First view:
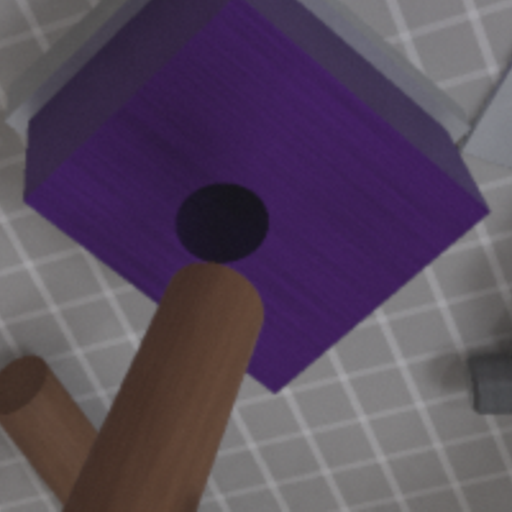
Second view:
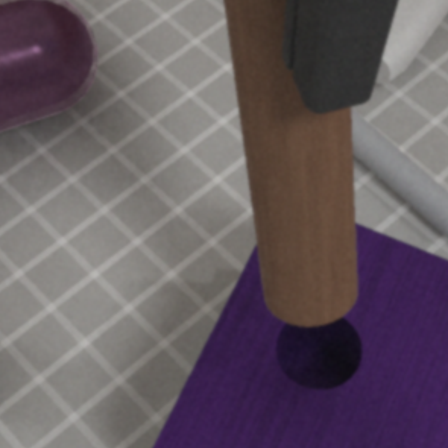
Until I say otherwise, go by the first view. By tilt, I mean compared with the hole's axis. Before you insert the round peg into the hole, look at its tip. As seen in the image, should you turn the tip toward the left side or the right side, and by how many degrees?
The left side, 20 degrees
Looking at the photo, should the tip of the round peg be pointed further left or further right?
It should be pointed further left.
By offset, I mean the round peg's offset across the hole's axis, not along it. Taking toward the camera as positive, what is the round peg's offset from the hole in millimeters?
-1.4 mm
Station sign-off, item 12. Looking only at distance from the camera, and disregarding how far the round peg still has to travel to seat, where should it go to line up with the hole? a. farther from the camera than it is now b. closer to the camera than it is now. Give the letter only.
b
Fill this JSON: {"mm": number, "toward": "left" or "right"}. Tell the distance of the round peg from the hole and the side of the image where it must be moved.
{"mm": 3.1, "toward": "right"}
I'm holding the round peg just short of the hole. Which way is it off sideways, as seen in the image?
Left.
